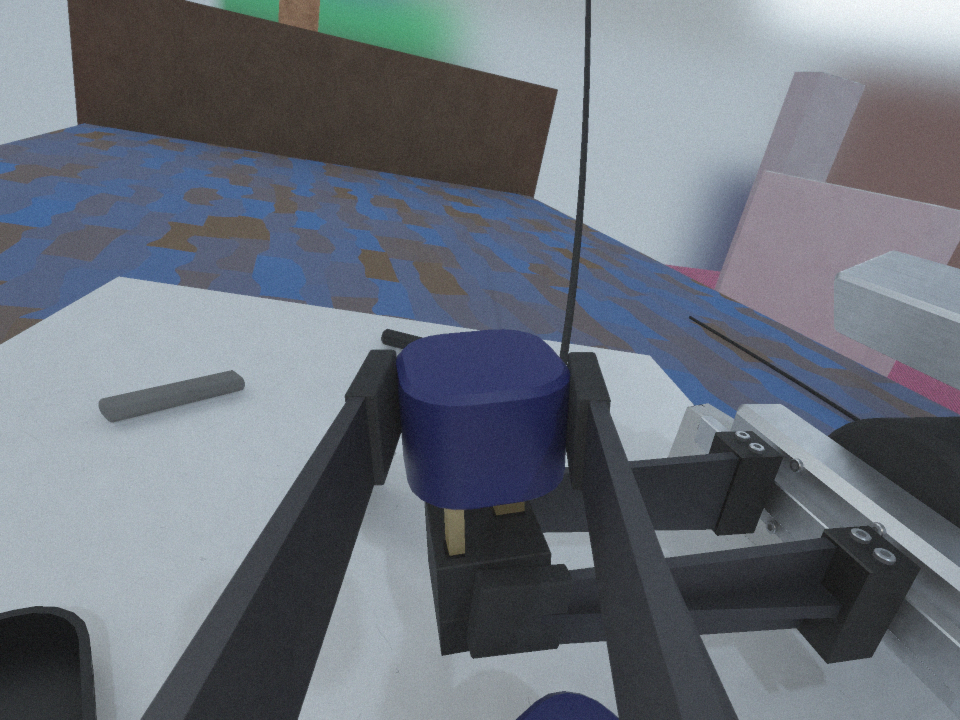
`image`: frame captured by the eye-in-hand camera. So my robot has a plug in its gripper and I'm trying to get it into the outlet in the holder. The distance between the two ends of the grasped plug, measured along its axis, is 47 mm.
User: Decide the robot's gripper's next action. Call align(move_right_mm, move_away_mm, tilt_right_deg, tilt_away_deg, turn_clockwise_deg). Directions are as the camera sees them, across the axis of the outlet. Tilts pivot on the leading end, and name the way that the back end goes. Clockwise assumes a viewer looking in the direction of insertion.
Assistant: align(0.0, -0.3, 0, 0, 2)
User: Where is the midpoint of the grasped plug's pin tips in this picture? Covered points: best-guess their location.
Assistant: (482, 513)
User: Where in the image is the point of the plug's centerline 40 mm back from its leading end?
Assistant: (480, 385)
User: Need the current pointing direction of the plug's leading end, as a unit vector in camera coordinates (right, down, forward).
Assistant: [0.01, 0.91, 0.42]
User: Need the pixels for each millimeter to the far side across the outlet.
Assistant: 2.4
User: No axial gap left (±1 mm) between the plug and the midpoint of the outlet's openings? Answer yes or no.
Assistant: Yes
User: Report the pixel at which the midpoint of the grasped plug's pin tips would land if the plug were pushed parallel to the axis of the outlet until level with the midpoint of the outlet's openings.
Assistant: (482, 514)
